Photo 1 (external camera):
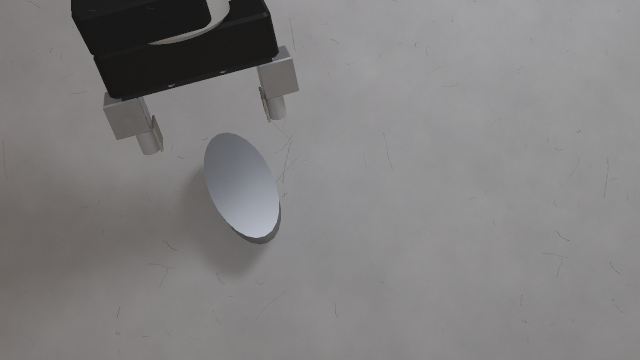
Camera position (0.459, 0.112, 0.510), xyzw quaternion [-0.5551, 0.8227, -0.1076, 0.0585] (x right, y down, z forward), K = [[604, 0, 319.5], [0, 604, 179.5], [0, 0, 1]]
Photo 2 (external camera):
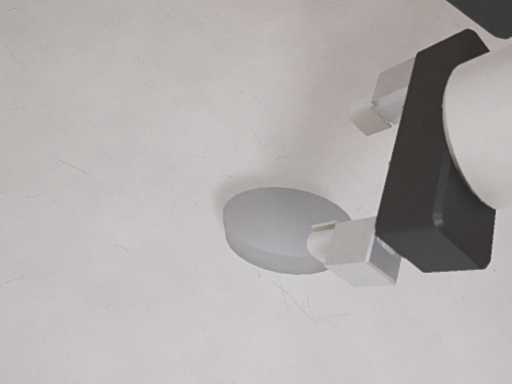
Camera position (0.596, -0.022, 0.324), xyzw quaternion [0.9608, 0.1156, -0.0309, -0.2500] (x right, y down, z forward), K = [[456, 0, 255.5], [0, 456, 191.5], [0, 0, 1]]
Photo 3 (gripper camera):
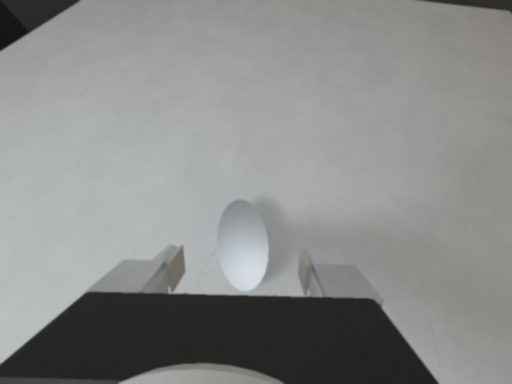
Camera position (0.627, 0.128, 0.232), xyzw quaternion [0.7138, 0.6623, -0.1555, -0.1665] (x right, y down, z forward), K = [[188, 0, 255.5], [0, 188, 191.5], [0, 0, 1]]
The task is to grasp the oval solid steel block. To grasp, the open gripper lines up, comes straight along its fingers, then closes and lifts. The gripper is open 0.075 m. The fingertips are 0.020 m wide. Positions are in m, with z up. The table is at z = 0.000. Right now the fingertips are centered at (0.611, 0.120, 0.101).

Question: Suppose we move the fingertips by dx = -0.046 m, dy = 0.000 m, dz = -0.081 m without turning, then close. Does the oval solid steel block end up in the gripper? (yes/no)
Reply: yes
